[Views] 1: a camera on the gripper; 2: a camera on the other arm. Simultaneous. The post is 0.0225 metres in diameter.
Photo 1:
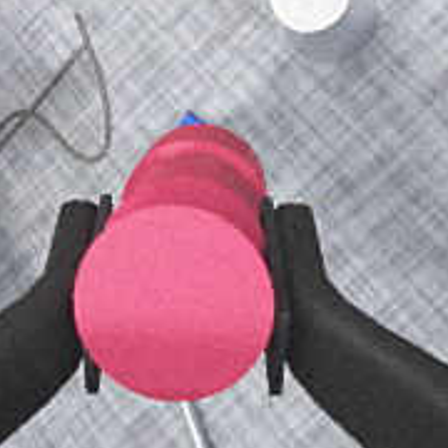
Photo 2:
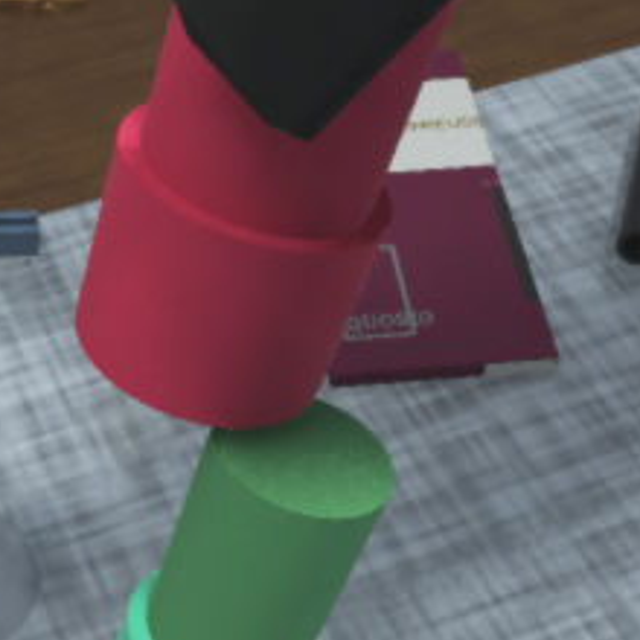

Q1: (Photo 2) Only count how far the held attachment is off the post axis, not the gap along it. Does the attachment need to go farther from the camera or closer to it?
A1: Closer to the camera, by 9 mm.
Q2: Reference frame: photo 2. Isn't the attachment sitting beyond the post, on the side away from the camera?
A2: Yes
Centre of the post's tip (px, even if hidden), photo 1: (173, 254)
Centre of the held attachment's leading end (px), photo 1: (200, 187)
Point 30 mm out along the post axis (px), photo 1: (159, 304)
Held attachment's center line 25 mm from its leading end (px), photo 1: (193, 217)
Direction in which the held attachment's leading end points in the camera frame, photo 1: [0.07, -0.05, 1.00]
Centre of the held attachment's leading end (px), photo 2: (199, 346)
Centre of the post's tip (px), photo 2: (304, 451)
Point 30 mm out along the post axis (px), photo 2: (402, 224)
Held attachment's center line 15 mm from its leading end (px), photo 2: (235, 236)
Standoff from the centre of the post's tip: 3 mm
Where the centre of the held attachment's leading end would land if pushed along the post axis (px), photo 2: (193, 364)
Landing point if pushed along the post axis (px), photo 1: (201, 185)
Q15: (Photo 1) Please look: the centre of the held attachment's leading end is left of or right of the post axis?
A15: Right
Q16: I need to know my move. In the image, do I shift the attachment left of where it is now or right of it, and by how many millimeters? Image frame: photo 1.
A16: Left of it, 2 mm
